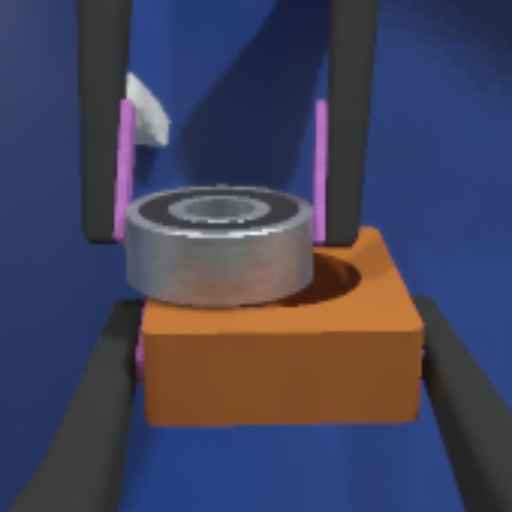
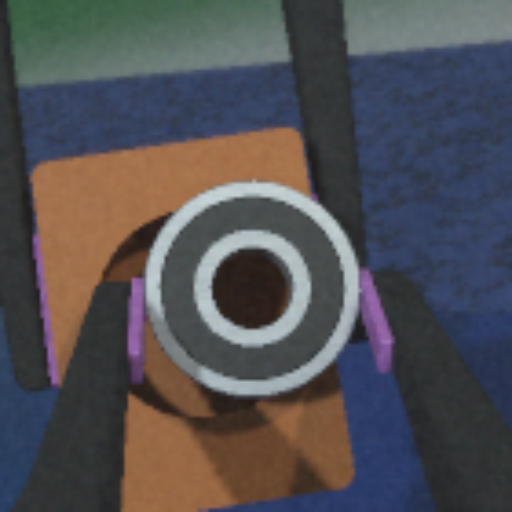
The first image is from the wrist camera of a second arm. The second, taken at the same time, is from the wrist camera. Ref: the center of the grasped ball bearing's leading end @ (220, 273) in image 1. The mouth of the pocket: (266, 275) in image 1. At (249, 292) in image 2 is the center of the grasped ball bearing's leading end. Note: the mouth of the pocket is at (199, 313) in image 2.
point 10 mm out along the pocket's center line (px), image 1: (266, 222)
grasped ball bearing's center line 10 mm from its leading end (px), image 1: (219, 220)
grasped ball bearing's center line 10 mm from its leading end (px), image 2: (251, 288)
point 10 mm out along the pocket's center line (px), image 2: (199, 309)
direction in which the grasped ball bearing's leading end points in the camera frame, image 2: [-0.02, 0.12, 0.99]
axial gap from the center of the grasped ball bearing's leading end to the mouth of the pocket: 1.1 mm
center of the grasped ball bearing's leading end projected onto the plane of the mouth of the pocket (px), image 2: (249, 293)
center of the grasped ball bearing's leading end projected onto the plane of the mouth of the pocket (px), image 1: (220, 279)
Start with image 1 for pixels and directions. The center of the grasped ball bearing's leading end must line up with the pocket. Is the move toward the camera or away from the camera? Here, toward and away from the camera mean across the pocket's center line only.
away
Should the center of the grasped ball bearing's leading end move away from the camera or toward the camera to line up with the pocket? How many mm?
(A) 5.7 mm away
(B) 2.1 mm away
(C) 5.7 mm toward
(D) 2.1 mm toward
B
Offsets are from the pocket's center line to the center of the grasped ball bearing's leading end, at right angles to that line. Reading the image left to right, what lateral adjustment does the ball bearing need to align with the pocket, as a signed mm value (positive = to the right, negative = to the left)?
+8.4 mm
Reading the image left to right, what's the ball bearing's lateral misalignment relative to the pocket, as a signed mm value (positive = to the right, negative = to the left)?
-8.4 mm
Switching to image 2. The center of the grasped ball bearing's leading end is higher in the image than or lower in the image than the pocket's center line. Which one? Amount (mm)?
higher, 3.2 mm
